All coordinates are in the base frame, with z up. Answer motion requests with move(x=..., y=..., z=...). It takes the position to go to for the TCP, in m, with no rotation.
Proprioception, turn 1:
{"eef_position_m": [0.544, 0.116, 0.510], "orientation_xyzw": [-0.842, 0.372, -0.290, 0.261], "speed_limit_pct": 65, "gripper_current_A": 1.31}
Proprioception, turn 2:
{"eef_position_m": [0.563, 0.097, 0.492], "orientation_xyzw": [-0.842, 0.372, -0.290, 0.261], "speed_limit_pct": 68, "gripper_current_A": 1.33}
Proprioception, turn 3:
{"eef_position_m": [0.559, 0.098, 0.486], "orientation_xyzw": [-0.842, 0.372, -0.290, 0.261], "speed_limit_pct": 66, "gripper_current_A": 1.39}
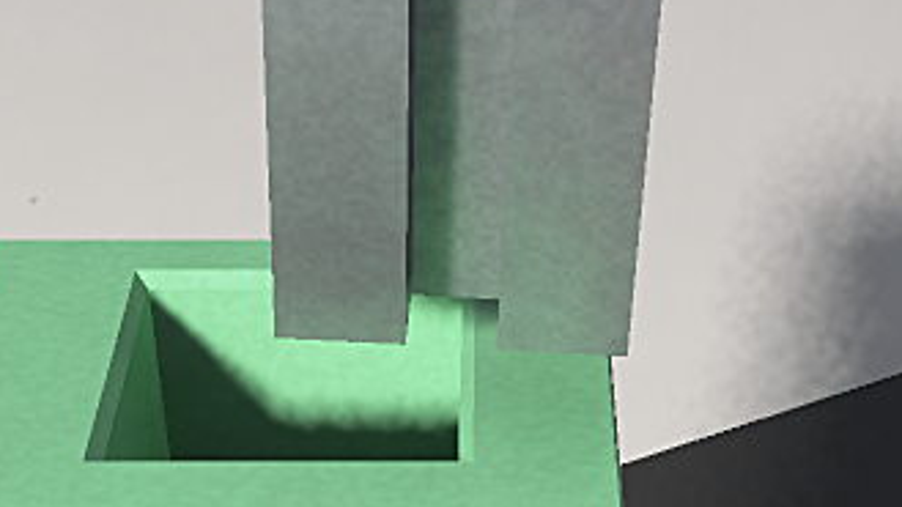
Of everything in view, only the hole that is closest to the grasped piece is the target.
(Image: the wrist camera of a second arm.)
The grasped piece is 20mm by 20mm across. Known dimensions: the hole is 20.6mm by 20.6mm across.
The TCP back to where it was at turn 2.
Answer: move(x=0.563, y=0.097, z=0.492)
